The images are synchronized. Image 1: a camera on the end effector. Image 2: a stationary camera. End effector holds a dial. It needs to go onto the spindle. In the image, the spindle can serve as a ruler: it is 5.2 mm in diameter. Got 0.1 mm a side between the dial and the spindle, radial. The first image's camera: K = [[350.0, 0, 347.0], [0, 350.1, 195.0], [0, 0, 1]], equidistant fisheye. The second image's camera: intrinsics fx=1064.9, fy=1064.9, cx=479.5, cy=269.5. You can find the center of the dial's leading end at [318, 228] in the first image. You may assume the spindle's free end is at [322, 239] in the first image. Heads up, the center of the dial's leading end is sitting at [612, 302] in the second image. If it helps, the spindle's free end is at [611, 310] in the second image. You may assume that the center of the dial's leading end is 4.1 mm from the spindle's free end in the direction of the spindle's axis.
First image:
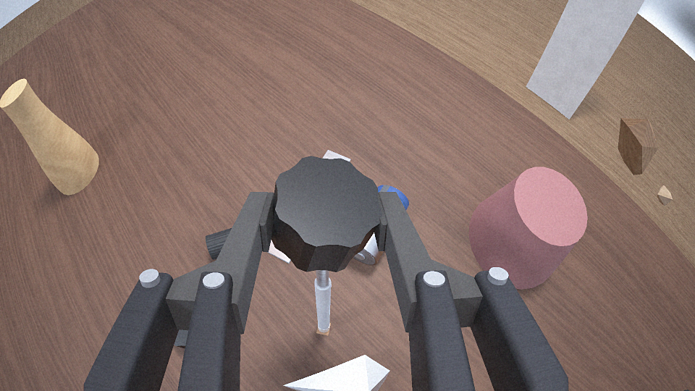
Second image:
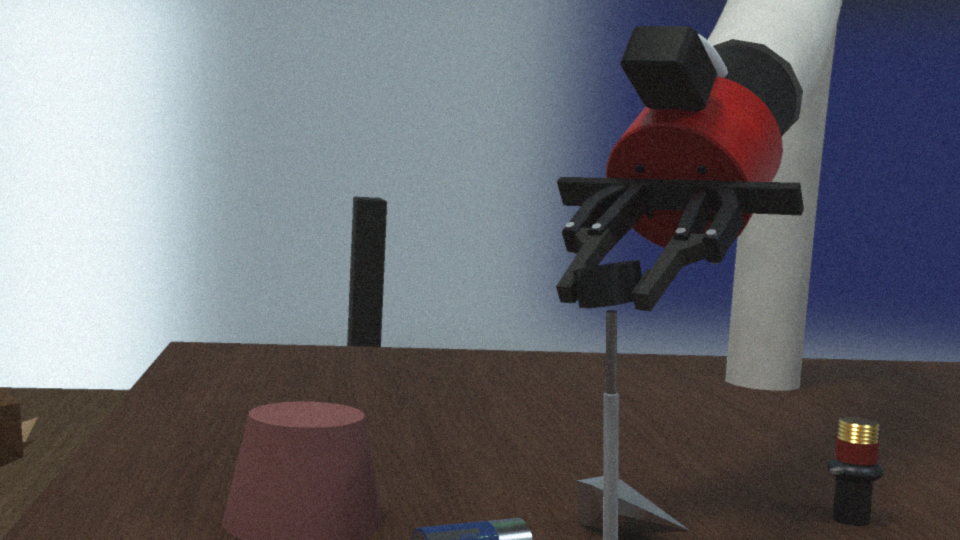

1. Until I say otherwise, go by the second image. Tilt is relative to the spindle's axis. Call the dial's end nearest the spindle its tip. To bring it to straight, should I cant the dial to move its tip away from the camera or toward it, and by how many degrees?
Tip away from the camera, 5°
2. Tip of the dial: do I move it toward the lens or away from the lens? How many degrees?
Away from the lens, 5°
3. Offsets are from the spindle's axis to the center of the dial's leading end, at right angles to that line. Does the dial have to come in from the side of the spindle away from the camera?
No
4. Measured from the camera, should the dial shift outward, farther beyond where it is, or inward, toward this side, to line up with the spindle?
Outward
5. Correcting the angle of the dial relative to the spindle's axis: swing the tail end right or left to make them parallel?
Right
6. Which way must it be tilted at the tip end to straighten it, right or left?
left
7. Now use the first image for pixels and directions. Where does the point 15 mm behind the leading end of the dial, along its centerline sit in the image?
[327, 203]
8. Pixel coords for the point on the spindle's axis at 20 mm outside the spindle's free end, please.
[321, 204]
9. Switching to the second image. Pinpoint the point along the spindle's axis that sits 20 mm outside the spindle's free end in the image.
[611, 268]
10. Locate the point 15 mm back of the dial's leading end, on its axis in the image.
[607, 270]
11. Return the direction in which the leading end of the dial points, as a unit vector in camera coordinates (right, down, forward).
[0.17, 0.99, 0.04]
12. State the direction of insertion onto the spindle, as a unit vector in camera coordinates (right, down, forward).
[0.01, 0.99, 0.15]
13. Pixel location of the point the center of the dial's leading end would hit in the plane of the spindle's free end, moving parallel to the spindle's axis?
[612, 311]
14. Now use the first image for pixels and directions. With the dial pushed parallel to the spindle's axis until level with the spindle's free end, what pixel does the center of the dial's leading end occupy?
[318, 235]
